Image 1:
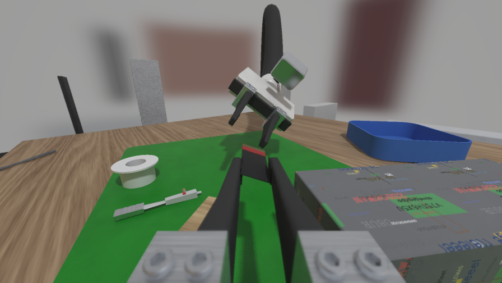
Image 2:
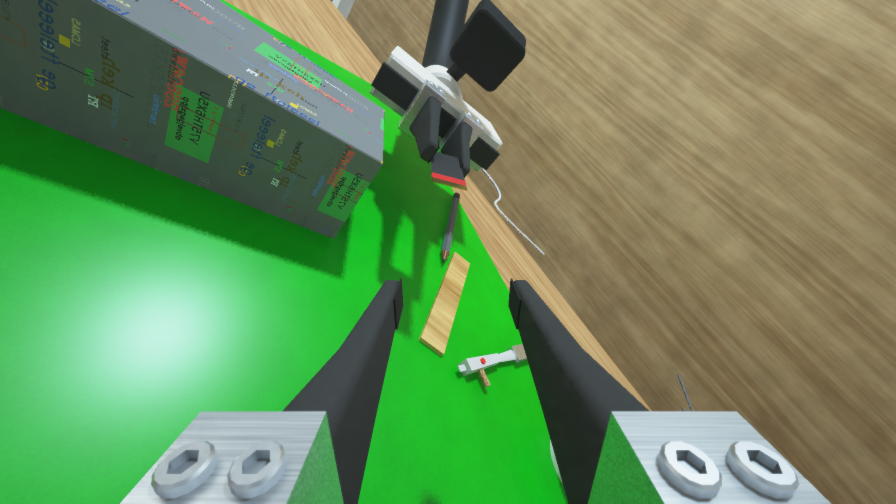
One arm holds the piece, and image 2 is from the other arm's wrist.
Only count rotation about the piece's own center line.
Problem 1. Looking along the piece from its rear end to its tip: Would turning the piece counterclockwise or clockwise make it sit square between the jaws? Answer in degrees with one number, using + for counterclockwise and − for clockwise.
+20
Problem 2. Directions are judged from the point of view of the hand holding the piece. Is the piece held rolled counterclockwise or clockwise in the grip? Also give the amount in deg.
20 deg clockwise
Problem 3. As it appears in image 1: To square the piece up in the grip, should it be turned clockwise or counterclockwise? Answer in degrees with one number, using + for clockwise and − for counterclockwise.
-20
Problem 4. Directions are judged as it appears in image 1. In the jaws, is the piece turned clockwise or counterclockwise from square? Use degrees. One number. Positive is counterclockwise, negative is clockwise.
-20
